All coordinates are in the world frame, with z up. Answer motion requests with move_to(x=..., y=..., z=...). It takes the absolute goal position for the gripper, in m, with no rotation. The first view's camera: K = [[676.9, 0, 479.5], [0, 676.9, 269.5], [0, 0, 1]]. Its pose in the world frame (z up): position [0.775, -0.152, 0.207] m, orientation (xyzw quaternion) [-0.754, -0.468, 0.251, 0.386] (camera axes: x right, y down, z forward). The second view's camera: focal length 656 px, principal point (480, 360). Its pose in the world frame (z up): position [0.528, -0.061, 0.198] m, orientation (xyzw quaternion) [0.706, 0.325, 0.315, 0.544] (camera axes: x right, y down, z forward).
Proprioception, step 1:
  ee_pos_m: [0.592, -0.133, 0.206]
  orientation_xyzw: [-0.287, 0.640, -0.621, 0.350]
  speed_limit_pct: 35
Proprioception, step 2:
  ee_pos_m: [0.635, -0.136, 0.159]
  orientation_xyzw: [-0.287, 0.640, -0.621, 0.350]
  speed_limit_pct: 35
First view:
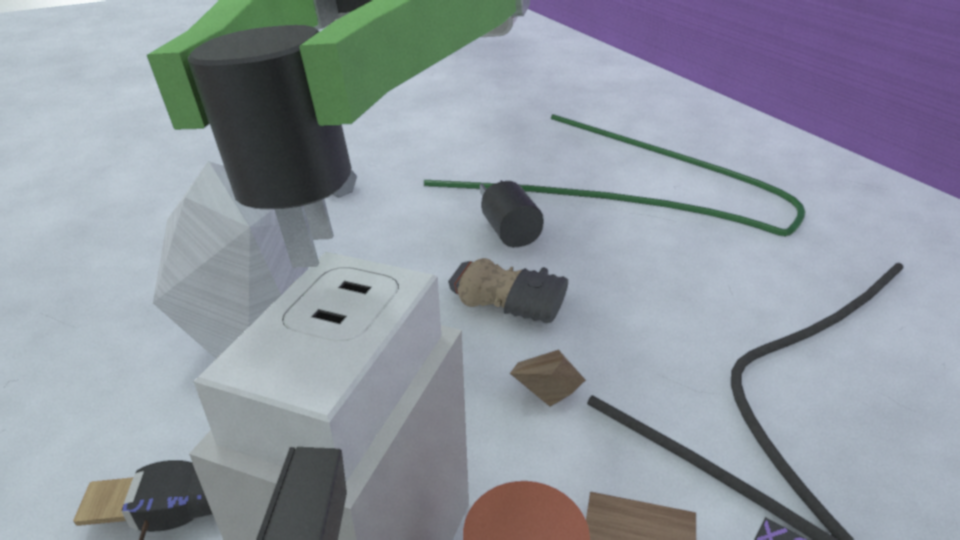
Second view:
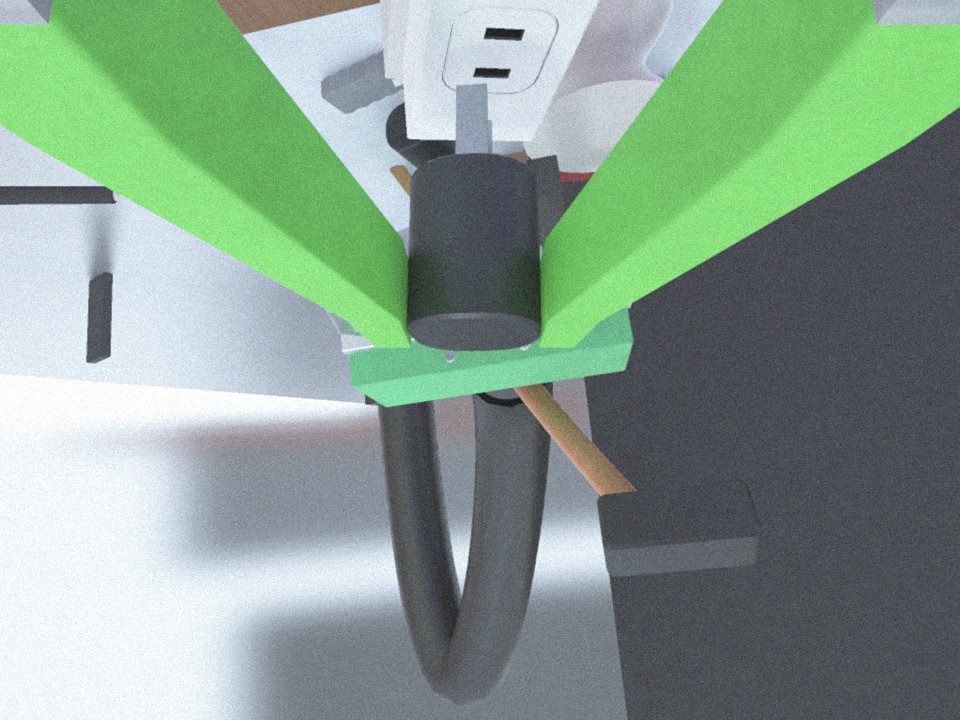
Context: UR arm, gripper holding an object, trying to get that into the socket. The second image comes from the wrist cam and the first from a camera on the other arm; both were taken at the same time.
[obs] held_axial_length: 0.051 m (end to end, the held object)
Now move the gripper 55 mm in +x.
move_to(x=0.690, y=-0.136, z=0.159)
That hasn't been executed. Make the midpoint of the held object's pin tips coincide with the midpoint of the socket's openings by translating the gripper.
move_to(x=0.640, y=-0.132, z=0.146)
